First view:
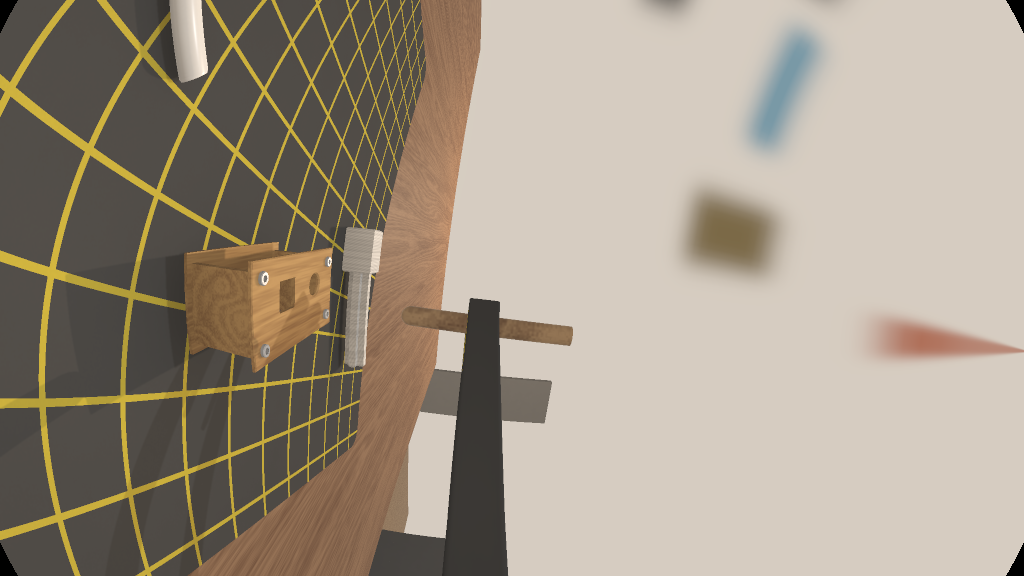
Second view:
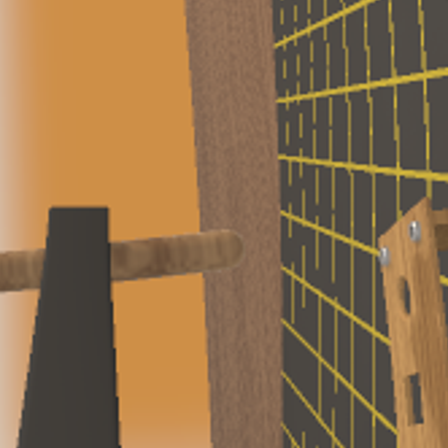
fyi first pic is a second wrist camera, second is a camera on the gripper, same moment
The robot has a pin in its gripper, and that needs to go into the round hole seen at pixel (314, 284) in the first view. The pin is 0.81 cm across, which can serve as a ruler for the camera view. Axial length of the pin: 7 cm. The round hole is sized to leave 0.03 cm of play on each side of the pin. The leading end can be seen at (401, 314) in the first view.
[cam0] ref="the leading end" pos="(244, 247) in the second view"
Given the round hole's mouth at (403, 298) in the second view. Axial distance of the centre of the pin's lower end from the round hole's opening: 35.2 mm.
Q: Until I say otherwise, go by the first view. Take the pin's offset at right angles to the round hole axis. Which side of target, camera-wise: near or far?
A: Far.
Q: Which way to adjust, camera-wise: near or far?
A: Near.
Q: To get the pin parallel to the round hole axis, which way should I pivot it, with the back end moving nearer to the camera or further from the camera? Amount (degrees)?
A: 4 deg further
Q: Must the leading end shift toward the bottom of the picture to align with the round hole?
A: No
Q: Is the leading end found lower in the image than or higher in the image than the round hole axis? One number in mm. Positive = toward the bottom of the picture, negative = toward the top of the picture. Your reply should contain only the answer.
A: +7.0
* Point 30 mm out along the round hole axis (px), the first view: (384, 294)
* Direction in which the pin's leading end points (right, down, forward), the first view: [-0.99, -0.13, -0.04]
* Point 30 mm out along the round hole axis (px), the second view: (266, 309)
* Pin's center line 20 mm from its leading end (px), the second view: (146, 258)
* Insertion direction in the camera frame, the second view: [1.00, -0.03, -0.01]
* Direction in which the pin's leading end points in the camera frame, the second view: [1.00, -0.09, 0.01]
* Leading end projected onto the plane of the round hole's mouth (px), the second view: (411, 235)
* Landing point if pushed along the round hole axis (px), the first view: (325, 303)
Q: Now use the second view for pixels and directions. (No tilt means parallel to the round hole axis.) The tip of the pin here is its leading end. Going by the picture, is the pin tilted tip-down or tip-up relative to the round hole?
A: tip-up
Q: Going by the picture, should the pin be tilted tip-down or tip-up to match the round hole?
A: tip-down
